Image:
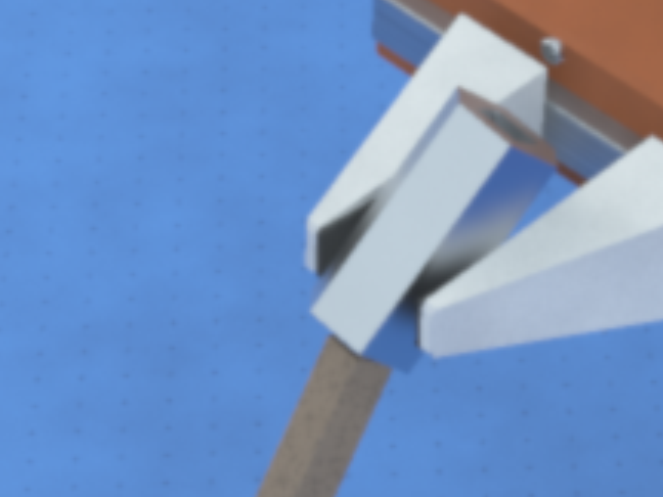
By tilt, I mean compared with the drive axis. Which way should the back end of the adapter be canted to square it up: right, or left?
It should be canted left.
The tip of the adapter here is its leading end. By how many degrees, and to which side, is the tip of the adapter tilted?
11° to the left
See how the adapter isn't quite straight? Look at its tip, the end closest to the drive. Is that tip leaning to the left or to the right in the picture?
Left
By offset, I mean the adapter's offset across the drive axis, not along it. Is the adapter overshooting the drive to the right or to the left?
left
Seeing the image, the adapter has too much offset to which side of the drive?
The left
